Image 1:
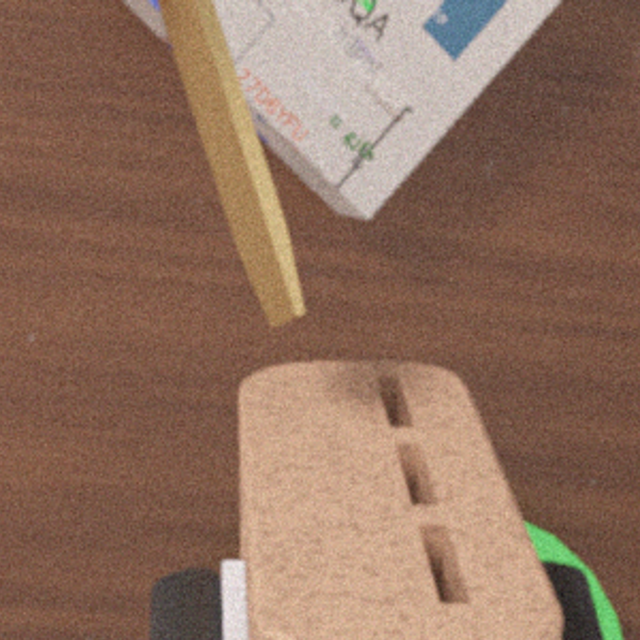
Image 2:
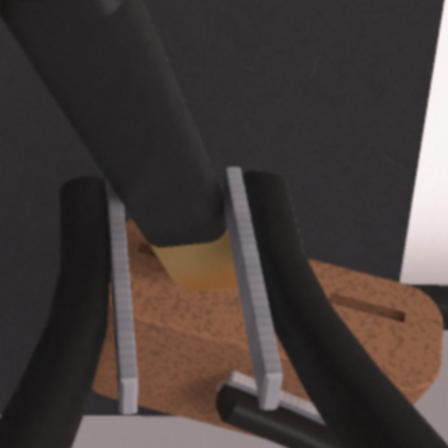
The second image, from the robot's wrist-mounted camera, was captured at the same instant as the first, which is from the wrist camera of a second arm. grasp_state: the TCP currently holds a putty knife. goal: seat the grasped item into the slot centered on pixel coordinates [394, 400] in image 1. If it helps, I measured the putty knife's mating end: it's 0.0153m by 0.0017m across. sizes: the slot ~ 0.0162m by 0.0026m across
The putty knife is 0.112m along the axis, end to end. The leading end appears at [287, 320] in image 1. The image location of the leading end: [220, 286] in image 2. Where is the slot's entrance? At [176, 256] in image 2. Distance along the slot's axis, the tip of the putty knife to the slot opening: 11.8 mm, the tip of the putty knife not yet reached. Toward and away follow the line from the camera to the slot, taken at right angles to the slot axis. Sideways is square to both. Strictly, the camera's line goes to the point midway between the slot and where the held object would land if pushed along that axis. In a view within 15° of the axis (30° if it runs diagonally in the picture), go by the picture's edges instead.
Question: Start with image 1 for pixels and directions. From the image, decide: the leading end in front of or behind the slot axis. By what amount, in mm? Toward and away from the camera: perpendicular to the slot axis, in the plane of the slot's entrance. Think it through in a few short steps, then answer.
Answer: Image 1: leading end at [287, 320], slot at [394, 400]
Image 2: leading end at [220, 286], slot at [176, 256]
Let g be the gap along the axis, d the offset away from image 1's camera, and s the offset to the right in image 1
s ≈ -11.1 mm
In image 1 it looks 7.7 mm out along the axis: 0.94 g + 0.34 d + 0.01 s = 7.7
In image 2 it looks 10.0 mm across the axis (right is positive): -1.0 d - 0.03 s = 10.0
Solving: g = 11.8 mm, d = -9.7 mm
Final answer: In front, 9.7 mm
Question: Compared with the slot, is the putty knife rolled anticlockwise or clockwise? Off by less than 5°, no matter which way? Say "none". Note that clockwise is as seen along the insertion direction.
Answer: Anticlockwise
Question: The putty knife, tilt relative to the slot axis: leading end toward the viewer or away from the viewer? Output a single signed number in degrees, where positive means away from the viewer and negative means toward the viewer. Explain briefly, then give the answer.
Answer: If it were straight, the putty knife would be seen about 73° from end-on
It's seen about 91° from end-on
Its back end leans 91 - 73 = 18° away from the viewer, so its leading end points toward the viewer
Final answer: -18
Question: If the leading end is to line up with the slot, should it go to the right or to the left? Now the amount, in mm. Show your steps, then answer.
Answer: Leading end at [287, 320], slot at [394, 400]
Gap along the axis ≈ 11.8 mm
Pushed straight in, it lands at [287, 432]
Its miss has a component of 105.8 px to the left
Scale that way ≈ 9.5 px/mm
Offset = 105.8 / 9.5 = 11.1 mm
Final answer: Right, 11.1 mm
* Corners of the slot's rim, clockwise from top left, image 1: [375, 376], [398, 376], [414, 427], [389, 427]
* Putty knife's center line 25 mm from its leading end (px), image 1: [207, 73]
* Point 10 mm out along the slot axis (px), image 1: [396, 310]
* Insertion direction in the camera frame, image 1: [0.00, 0.89, 0.46]
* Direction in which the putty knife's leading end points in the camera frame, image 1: [0.31, 0.94, 0.15]
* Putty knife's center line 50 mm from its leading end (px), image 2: [171, 192]
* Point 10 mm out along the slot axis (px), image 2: [186, 230]
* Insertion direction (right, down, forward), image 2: [-0.13, 0.56, 0.82]
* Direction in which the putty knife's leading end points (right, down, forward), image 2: [0.25, 0.35, 0.90]
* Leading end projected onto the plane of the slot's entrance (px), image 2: [207, 315]
